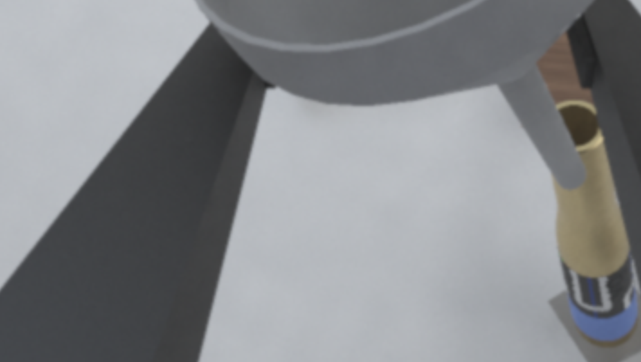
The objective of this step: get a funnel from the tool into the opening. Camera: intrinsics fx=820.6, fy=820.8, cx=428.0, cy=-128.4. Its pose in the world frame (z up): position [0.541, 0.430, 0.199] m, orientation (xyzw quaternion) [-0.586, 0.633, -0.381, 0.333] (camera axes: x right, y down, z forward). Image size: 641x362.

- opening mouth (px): (573, 125)
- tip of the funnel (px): (570, 174)
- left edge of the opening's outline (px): (548, 128)
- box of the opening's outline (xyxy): [548, 104, 599, 147]
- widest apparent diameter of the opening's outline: 51 px
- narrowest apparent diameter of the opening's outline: 42 px
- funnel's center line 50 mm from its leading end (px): (479, 6)
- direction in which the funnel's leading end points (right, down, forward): [0.37, 0.71, 0.59]
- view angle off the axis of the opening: 37°
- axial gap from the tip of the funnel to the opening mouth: 3 mm

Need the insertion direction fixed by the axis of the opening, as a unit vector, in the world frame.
[0.09, -0.24, -0.97]

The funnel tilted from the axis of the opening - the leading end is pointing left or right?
right

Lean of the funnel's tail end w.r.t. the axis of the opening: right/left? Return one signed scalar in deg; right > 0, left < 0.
-10

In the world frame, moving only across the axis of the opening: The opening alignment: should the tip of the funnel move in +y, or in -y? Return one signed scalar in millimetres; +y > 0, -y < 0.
-3

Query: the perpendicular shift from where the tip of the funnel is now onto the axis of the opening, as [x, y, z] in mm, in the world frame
[12.6, -3.1, 1.9]

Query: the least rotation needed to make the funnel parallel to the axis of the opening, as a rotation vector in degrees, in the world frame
[10, 3, 0]

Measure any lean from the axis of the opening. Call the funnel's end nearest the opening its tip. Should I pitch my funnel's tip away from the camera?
No.

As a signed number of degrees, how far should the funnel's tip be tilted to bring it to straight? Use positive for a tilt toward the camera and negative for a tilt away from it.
+4°

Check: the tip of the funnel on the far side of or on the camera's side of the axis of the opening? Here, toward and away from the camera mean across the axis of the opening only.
camera's side

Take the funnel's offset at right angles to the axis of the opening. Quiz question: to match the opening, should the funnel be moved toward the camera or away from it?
Away from it

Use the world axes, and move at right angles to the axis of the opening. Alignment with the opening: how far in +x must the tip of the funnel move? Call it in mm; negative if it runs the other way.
+13
